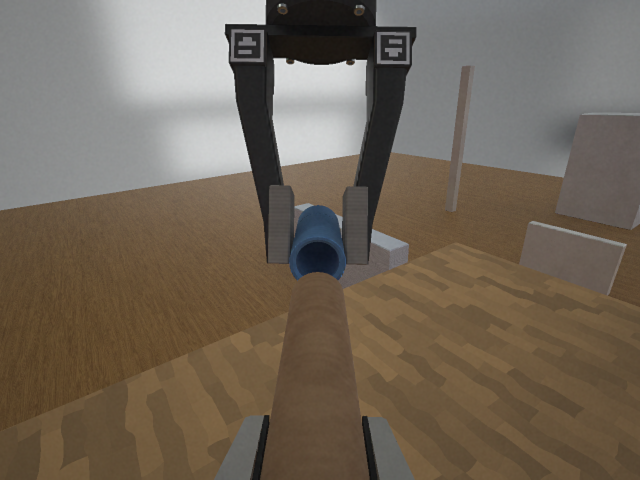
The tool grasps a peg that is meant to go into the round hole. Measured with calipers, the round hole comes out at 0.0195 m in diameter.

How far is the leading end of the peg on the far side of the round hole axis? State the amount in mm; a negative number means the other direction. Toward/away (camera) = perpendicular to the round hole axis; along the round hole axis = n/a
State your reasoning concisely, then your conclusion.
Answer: Leading end at (317, 293), round hole at (317, 263)
Gap along the axis ≈ 29.6 mm
Pushed straight in, it lands at (318, 262)
Its miss has a component of 1.4 px closer to the camera
Scale that way ≈ 2.07 px/mm
Offset = 1.4 / 2.07 = 0.7 mm
So: -0.7
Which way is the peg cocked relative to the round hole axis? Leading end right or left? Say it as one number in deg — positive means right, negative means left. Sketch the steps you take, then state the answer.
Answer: Leading end at (317, 293)
50 mm back along its center line: (316, 399)
If it were straight, that would be at (316, 399)
The difference has a component of 0.4 px left
At about 4.48 px/mm, that's 0.4 / 4.48 = 0.1 mm
Its rear end leans asin(0.1 / 50) = 0° that way
So: 0
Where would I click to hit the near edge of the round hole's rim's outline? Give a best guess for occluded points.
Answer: (317, 242)
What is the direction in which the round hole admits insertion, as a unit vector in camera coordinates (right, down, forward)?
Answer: [0.00, -0.32, 0.95]
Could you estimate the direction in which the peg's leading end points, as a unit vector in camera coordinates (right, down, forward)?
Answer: [0.00, -0.32, 0.95]
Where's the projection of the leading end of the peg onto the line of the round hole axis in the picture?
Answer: (317, 295)
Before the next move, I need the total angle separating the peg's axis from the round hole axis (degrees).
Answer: 0
